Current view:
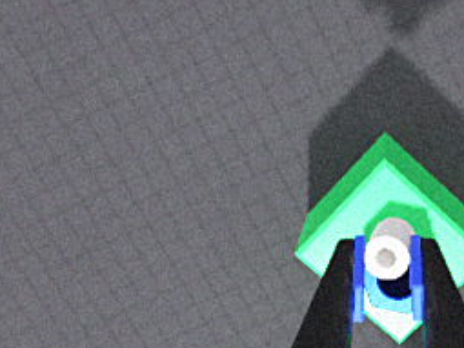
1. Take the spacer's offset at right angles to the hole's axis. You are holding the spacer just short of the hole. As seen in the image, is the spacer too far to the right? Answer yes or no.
No
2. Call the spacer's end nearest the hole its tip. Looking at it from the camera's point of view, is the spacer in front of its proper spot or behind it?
front
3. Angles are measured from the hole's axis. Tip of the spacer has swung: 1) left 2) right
2
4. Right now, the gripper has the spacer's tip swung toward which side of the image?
Right
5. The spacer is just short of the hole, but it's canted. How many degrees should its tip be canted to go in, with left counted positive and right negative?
+8.1°
